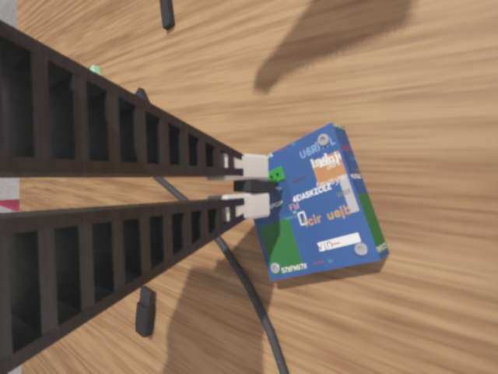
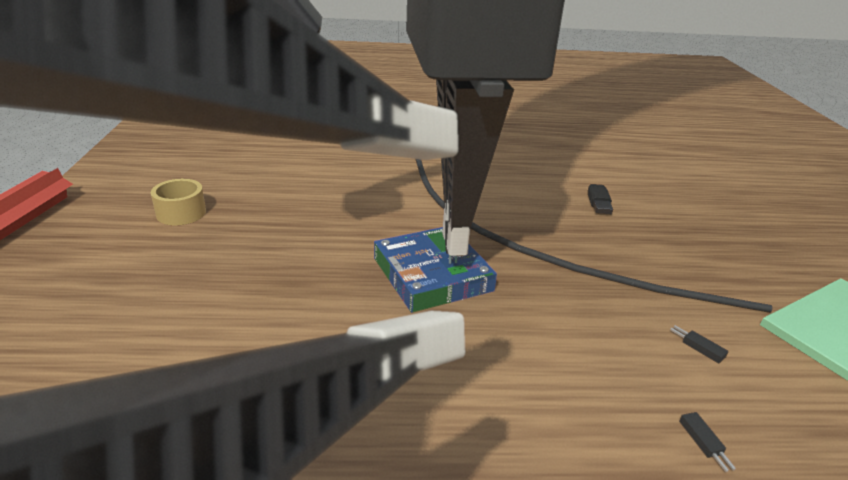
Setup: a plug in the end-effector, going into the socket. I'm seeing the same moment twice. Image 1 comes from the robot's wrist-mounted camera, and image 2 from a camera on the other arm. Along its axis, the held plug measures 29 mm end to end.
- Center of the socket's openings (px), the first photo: (274,176)
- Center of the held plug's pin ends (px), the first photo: (277,188)
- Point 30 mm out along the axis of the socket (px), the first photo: (230,175)
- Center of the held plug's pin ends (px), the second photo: (452,262)
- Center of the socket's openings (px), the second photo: (457,268)
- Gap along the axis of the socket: 0.4 mm
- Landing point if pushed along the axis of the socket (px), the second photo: (452,263)
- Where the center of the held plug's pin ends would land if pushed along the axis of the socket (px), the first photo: (277,188)
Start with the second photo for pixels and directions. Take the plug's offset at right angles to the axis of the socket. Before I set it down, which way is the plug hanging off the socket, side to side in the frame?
Left
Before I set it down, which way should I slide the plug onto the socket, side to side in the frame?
Right
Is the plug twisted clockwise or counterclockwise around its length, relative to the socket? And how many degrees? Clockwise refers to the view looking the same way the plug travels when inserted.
Can't tell exactly from this view: somewhere between 30° clockwise and 1° clockwise. A closer look or another angle would help.
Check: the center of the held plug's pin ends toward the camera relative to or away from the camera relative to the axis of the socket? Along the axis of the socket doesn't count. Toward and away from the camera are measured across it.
Away
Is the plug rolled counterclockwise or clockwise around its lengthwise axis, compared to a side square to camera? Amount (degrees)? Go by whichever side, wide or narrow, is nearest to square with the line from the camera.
Can't tell exactly from this view: probably between 2° clockwise and 49° counterclockwise. I'd look again from closer, or from another side.
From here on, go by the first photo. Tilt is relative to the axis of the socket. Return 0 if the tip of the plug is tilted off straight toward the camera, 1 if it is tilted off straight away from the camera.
1
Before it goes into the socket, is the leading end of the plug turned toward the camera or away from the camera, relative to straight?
away
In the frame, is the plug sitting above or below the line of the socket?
Below
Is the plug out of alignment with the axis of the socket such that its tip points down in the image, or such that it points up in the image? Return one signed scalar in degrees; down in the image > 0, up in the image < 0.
+4
